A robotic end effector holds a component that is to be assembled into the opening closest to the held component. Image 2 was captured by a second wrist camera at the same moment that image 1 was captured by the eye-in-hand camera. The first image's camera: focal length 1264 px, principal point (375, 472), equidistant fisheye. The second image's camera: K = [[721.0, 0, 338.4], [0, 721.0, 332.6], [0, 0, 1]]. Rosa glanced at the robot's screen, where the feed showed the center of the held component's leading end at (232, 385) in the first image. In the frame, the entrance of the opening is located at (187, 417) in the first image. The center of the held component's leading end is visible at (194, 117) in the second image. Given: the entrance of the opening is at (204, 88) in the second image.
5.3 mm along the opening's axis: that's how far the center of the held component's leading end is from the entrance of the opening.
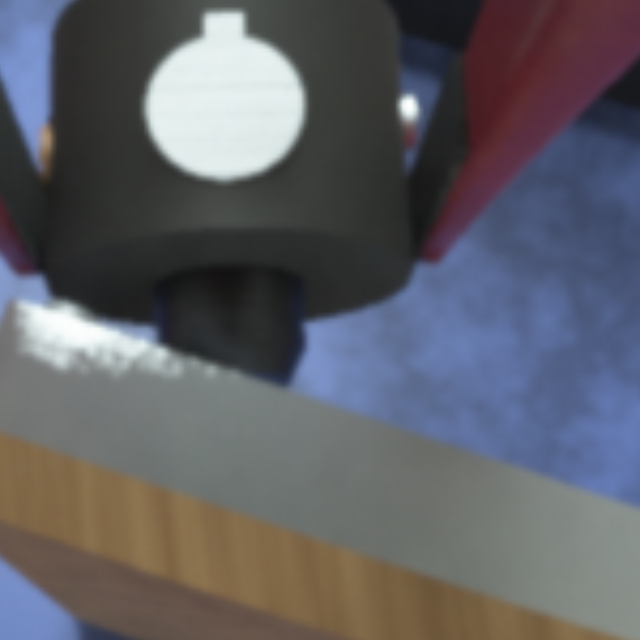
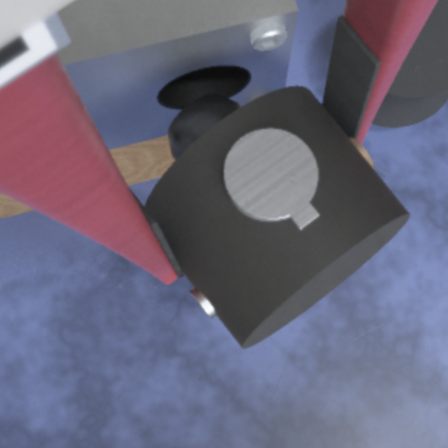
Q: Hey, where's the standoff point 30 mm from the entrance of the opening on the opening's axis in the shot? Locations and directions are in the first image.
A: (271, 189)
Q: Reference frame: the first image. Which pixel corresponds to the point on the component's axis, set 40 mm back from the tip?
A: (224, 67)
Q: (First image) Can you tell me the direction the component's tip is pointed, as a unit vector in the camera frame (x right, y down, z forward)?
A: [0.05, 0.99, -0.12]
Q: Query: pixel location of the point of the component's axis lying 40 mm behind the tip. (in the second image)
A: (315, 268)
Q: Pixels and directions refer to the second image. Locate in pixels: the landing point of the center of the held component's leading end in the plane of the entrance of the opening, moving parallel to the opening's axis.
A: (187, 92)
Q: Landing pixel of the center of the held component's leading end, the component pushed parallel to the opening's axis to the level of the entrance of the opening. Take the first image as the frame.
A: (217, 427)
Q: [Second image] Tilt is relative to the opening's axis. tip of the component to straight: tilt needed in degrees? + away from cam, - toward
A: -3°
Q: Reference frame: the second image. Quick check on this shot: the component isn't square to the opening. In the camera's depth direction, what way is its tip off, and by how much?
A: Away from the camera, 3°
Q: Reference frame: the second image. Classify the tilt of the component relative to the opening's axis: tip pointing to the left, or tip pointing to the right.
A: left
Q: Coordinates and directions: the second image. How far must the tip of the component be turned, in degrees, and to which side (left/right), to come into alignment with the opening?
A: 21 degrees, right
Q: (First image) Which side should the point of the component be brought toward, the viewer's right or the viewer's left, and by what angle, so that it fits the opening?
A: The viewer's left, 21°
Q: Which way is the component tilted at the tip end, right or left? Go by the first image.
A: Right
